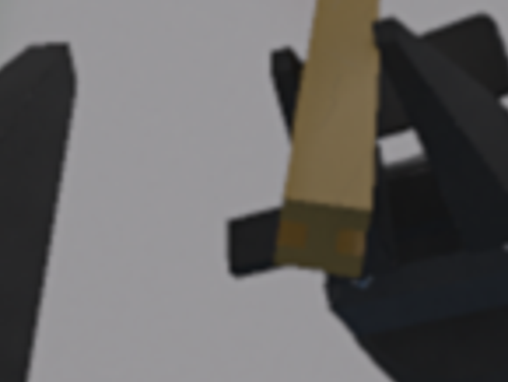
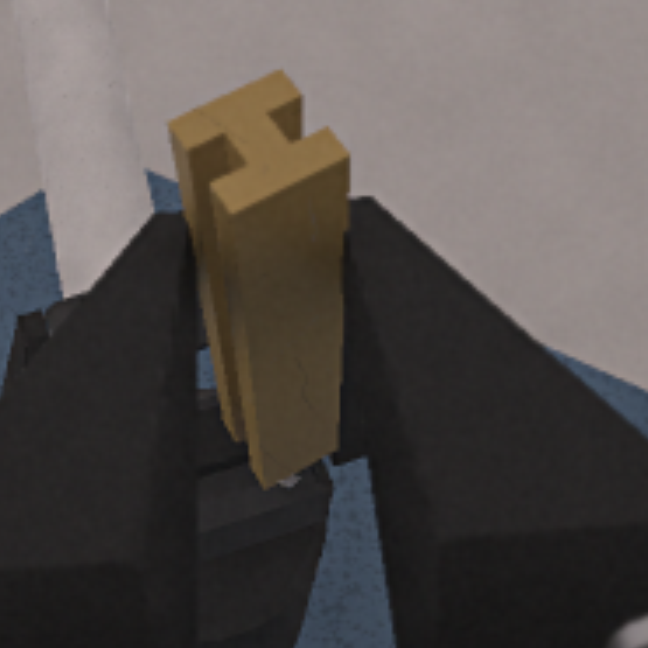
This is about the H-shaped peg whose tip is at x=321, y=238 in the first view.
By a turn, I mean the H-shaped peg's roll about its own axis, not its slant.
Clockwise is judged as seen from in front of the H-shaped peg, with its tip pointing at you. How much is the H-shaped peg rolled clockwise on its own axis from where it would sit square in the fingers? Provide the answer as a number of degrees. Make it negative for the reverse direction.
+27
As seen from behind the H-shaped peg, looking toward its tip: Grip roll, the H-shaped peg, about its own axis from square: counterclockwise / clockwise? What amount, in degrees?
counterclockwise, 27 degrees
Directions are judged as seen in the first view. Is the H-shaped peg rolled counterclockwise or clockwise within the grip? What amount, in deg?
clockwise, 27 degrees
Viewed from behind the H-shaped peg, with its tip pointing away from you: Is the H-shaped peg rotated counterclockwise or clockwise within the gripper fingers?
counterclockwise
